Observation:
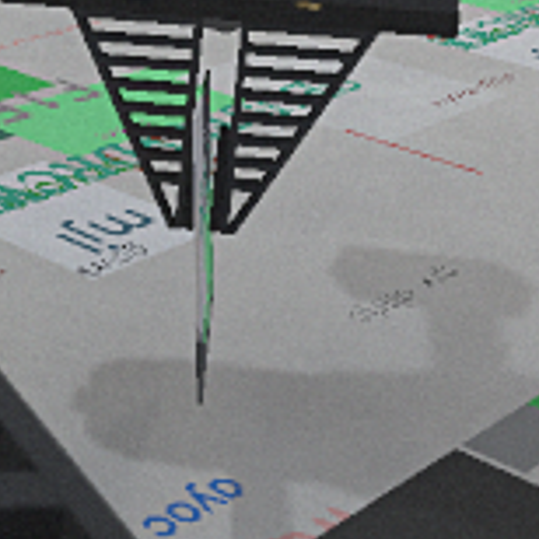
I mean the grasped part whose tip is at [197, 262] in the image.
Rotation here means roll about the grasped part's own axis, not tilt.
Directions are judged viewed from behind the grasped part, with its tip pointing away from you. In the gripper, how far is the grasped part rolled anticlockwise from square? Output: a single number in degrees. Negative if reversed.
-6.5
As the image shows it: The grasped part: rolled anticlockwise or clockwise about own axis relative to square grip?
anticlockwise
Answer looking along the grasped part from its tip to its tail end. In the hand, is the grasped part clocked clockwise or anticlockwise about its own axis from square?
anticlockwise
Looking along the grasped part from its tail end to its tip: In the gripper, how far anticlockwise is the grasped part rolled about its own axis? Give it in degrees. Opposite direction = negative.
-6.5
